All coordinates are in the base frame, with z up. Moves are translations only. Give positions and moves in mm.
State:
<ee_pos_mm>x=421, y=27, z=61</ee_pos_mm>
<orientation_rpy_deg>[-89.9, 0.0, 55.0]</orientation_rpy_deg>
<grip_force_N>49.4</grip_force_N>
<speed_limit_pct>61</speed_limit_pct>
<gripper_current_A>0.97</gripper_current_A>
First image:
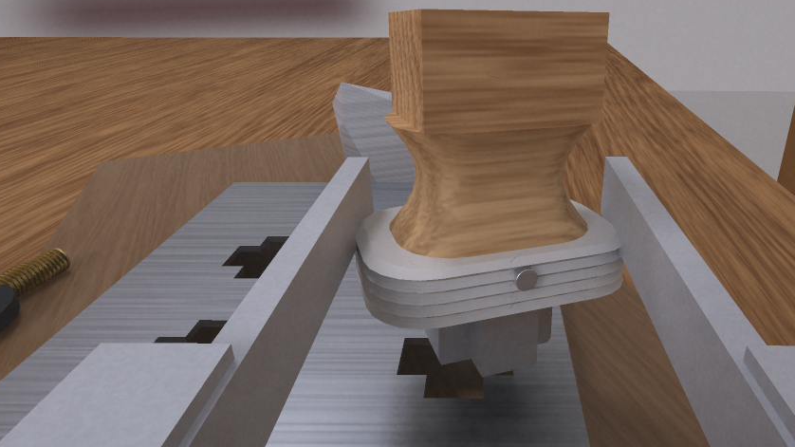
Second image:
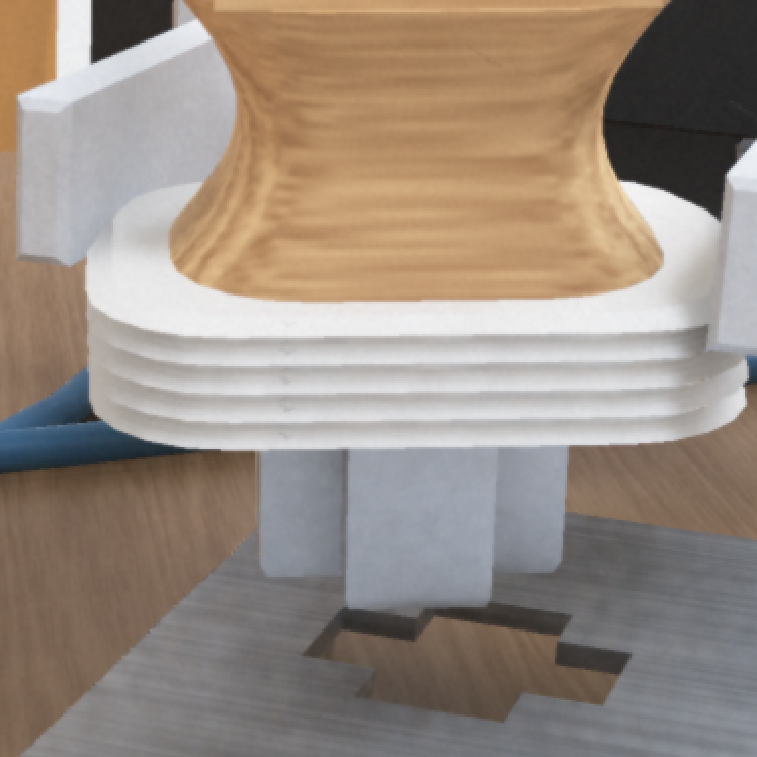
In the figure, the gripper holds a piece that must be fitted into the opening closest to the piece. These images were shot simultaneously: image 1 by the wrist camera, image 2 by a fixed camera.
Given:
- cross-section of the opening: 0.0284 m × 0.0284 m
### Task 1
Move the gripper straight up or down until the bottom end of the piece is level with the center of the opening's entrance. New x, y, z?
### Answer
x=421, y=27, z=53
